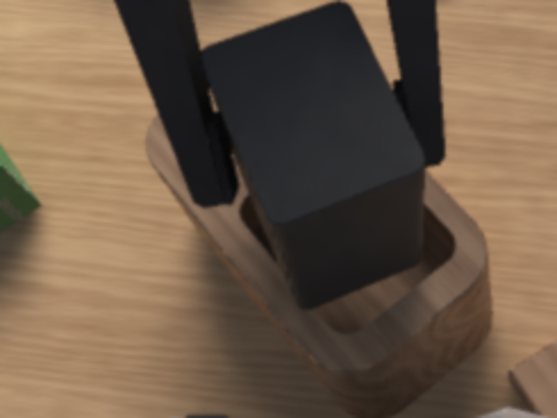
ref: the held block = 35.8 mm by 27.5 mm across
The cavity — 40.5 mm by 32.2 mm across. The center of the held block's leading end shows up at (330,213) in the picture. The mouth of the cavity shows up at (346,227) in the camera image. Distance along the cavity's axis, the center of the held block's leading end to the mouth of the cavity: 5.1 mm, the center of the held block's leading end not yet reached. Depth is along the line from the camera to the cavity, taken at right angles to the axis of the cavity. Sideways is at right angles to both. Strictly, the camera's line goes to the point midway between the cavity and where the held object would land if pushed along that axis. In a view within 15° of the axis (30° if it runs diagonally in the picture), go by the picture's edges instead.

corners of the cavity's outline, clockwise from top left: (230,207), (349,121), (465,247), (343,343)
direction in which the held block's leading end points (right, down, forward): [-0.07, 0.36, 0.93]
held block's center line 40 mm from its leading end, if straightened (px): (291,115)
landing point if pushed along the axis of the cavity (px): (334,224)
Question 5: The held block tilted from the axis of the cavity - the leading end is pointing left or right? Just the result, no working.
left
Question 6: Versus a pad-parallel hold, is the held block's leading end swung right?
no
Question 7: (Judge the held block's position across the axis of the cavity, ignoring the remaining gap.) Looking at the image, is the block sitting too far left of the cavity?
Yes
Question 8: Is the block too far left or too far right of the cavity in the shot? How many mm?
Left, 2.1 mm
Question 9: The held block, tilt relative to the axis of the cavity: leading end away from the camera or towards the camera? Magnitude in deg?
away, 4.9 deg
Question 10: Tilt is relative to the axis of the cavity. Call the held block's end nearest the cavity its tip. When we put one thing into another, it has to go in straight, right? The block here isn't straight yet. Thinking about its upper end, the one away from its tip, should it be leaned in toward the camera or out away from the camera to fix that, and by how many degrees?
Out away from the camera, 4.9 degrees.
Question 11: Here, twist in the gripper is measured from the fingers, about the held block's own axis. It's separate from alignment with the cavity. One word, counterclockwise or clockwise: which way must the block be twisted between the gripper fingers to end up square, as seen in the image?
clockwise
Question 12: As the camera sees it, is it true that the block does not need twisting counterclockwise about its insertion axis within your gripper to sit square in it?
Yes
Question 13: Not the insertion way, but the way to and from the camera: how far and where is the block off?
1.7 mm too far from the camera
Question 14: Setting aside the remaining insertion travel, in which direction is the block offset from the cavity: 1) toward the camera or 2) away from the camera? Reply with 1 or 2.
2
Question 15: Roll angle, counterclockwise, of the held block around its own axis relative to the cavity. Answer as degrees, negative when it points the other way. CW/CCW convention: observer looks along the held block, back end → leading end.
-15.0
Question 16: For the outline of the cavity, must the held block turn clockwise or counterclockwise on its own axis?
counterclockwise
